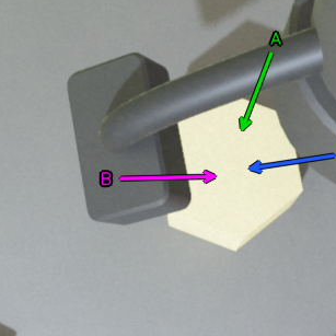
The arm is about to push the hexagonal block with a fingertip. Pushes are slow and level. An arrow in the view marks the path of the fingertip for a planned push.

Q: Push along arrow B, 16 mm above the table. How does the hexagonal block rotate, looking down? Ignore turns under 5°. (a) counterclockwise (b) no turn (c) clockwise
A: b
